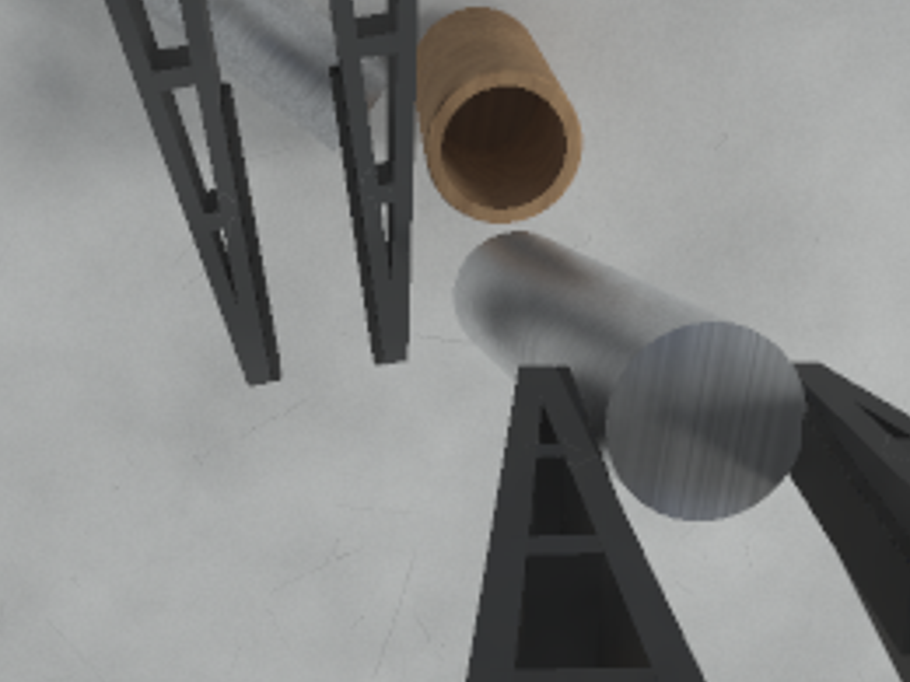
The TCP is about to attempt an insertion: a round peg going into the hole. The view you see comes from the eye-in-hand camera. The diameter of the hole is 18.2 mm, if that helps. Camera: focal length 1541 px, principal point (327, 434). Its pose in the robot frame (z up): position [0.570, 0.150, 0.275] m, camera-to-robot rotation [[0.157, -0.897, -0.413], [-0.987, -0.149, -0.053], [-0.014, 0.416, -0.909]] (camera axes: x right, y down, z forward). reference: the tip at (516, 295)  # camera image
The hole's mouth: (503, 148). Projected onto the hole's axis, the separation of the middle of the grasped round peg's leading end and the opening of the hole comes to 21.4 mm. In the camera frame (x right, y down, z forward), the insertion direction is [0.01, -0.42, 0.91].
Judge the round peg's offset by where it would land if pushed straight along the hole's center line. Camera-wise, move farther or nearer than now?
Nearer
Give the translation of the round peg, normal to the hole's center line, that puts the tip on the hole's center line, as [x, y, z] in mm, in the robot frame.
[14.6, 2.9, 0.0]
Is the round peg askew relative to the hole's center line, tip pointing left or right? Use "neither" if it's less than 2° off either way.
left
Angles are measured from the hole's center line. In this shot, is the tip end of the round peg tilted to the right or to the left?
It's tilted to the left.
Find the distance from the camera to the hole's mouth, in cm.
22.8 cm
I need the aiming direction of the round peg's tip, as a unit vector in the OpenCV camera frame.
[-0.08, -0.22, 0.97]
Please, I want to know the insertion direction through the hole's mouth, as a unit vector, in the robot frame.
[0.00, 0.00, -1.00]
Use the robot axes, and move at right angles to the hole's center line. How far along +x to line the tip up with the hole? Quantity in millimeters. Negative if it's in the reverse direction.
15
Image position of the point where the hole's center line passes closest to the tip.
(518, 188)
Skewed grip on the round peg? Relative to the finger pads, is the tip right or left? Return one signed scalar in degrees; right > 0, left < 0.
-6
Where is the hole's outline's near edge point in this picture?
(484, 89)
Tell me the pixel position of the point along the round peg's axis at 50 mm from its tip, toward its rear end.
(612, 359)
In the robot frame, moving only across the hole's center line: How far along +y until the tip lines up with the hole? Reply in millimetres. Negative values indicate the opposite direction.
3
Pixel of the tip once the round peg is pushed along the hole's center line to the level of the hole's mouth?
(502, 247)
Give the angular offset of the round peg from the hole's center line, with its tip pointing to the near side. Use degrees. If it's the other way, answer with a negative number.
-9
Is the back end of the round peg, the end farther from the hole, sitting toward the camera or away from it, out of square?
Toward the camera
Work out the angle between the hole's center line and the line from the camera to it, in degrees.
15°
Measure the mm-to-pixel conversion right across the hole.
7.0
